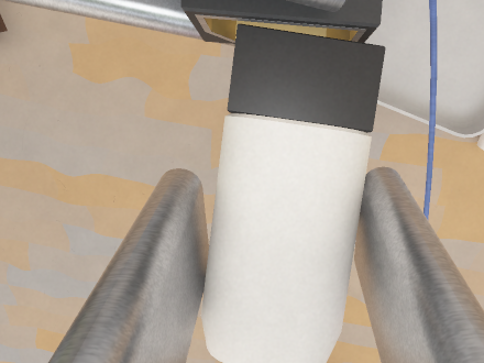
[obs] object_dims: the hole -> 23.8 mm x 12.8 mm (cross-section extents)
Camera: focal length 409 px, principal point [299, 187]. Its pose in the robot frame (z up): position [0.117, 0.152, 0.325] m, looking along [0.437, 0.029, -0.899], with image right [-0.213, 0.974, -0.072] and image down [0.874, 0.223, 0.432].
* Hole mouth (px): [281, 35]
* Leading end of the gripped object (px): [309, 44]
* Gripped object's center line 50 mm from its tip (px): [271, 322]
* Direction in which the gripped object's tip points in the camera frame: [0.14, -0.99, -0.09]
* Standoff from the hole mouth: 1.0 mm
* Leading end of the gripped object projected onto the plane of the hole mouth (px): [310, 38]
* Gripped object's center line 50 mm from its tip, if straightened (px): [291, 324]
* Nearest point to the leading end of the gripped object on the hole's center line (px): [280, 41]
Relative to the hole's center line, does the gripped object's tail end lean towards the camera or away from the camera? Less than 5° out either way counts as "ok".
ok
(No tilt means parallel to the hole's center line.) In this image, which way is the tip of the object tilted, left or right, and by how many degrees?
Right, 4 degrees
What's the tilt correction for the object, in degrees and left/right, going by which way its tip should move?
4° left
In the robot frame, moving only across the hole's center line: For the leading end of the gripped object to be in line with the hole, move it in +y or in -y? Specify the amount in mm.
-y, 4.9 mm
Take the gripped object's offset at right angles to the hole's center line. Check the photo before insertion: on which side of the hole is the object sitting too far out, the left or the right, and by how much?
The right, 5.0 mm
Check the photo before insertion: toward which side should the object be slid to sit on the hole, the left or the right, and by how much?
The left, 5.0 mm
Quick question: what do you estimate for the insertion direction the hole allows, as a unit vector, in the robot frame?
[-0.92, -0.16, -0.35]
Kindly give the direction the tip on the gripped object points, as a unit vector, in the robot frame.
[-0.93, -0.09, -0.35]
